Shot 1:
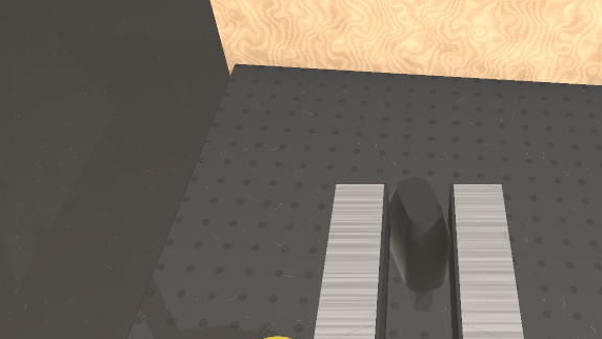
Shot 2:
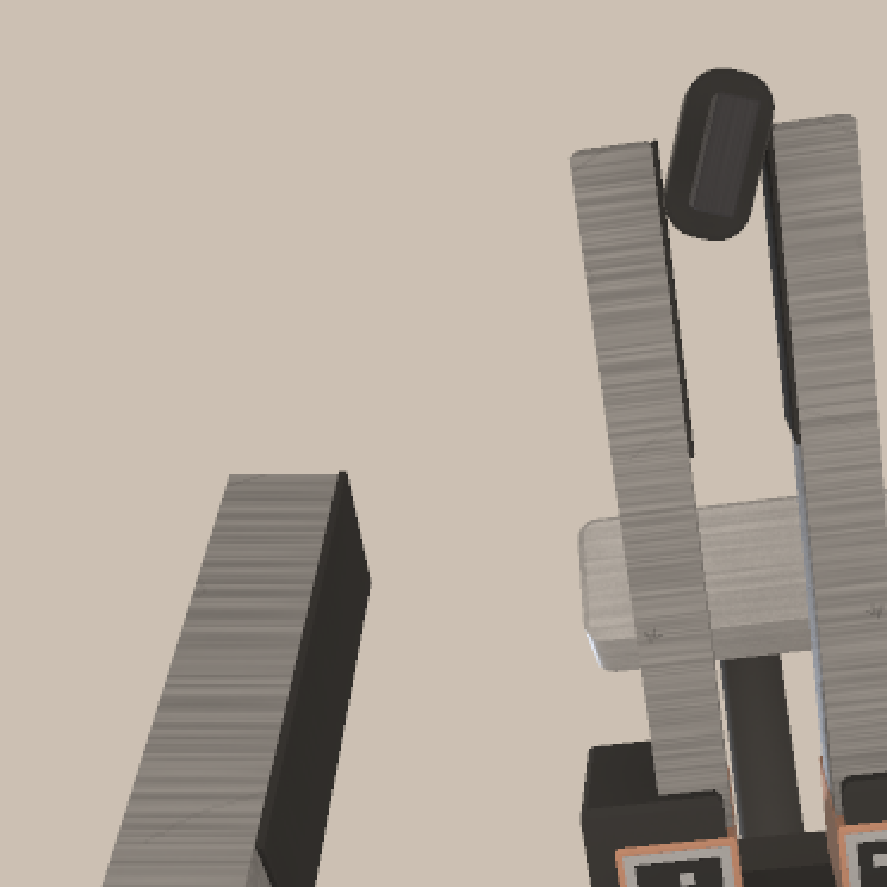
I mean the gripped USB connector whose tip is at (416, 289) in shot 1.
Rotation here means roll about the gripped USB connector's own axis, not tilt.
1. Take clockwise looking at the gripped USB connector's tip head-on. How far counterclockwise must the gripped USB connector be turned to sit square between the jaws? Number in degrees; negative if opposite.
19

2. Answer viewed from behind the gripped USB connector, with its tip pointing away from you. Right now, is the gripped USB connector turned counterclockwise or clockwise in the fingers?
counterclockwise
